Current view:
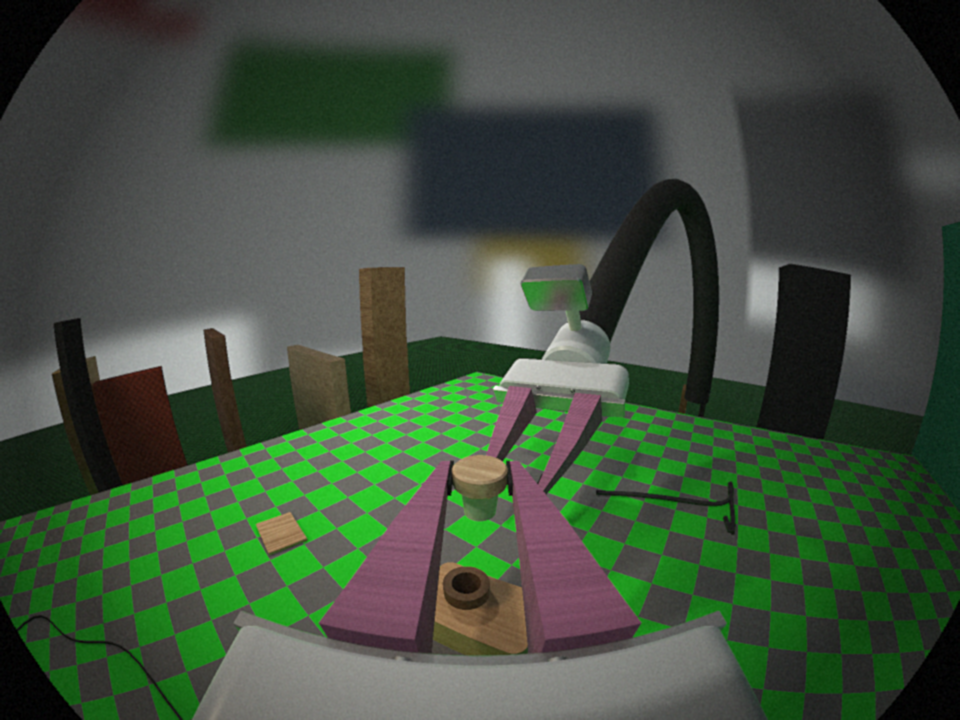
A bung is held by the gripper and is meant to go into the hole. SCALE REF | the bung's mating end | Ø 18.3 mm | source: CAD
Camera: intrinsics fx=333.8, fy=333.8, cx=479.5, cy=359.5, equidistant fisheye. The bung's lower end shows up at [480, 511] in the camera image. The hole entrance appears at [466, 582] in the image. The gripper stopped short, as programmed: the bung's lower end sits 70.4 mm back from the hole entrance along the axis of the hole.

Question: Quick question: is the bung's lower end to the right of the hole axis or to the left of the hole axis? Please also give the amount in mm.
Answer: right, 8.5 mm

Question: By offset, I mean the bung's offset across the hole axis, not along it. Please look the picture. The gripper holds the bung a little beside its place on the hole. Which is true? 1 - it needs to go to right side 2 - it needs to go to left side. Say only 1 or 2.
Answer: 2

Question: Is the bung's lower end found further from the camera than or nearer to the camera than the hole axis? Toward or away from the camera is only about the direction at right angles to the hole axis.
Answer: nearer

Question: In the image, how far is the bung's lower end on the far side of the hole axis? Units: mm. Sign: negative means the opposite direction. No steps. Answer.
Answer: -9.2
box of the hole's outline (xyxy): [451, 572, 481, 593]
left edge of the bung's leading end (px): [464, 511]
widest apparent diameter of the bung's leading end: 31 px
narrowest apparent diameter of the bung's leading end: 19 px
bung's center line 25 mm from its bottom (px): [479, 470]
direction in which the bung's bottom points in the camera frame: [0.00, 0.97, 0.22]
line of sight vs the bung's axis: 51°
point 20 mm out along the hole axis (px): [465, 563]
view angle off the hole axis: 38°
